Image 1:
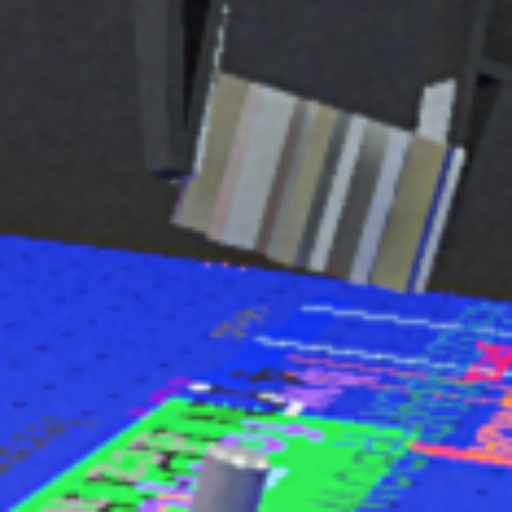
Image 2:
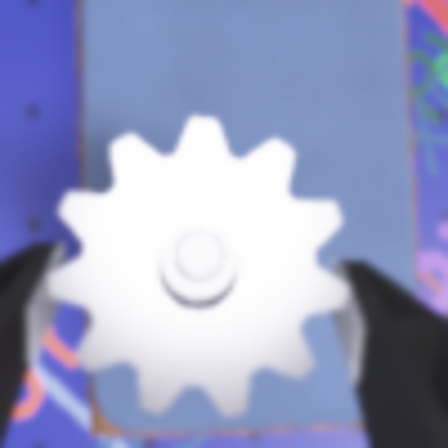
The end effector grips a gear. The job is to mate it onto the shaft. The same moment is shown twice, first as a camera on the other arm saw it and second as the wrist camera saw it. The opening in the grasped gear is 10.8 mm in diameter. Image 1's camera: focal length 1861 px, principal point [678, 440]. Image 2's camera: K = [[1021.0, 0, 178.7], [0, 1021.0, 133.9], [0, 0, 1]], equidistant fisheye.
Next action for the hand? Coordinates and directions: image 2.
It's lined up and straight, so slide it straight on.
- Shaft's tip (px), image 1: [240, 452]
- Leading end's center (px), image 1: [298, 256]
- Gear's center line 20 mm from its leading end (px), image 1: [335, 128]
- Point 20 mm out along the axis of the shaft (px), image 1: [277, 327]
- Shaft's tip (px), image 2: [199, 255]
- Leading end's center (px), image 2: [198, 262]
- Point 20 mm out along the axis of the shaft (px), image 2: [199, 259]
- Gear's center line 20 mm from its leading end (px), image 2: [198, 269]
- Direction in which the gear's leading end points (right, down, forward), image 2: [0.02, 0.08, 1.00]
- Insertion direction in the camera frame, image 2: [0.02, 0.08, 1.00]
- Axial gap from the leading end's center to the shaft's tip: 3.14 cm
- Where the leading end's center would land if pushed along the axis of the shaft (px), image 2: [199, 254]
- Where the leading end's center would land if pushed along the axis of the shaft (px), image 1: [241, 452]
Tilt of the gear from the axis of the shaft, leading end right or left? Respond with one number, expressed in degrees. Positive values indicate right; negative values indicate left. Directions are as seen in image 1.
0.0
